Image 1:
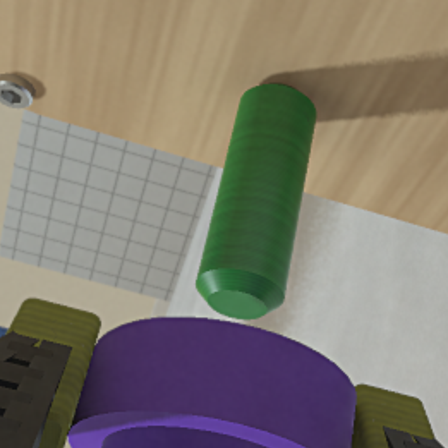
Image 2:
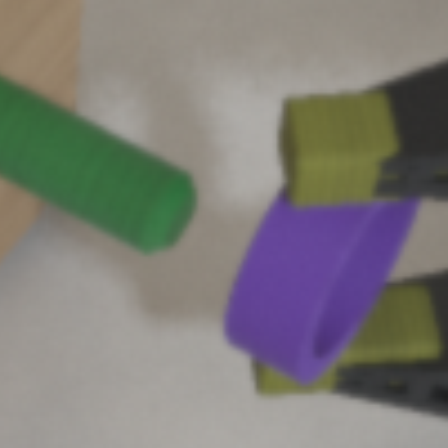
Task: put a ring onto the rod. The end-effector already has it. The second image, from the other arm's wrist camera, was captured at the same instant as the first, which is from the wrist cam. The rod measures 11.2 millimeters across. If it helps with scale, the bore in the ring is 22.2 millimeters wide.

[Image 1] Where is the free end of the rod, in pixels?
(237, 305)

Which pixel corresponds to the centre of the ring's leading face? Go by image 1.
(225, 378)

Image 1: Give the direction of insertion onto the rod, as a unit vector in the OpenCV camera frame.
[0.14, -0.80, 0.59]

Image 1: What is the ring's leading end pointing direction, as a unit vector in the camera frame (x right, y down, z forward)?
[0.14, -0.80, 0.59]

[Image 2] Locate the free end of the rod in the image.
(181, 221)

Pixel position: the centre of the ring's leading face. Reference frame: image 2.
(287, 235)

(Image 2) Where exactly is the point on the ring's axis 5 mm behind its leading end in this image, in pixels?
(324, 254)

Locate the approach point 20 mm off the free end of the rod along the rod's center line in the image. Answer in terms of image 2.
(329, 299)

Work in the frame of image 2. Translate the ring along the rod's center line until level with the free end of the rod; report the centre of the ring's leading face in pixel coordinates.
(203, 191)

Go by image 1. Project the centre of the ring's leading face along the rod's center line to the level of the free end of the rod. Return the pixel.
(243, 287)

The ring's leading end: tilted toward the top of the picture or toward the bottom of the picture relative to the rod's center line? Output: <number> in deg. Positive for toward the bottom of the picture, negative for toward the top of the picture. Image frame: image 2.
0.0

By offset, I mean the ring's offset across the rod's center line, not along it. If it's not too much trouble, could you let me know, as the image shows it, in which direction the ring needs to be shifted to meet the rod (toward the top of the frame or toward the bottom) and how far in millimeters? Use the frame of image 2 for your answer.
Toward the bottom of the frame, 4.3 mm

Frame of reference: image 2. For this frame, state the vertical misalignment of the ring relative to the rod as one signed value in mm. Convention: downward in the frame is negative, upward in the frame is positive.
+4.3 mm

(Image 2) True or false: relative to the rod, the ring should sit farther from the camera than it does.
False

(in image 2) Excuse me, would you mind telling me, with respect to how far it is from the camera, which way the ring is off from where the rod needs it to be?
Too far from the camera
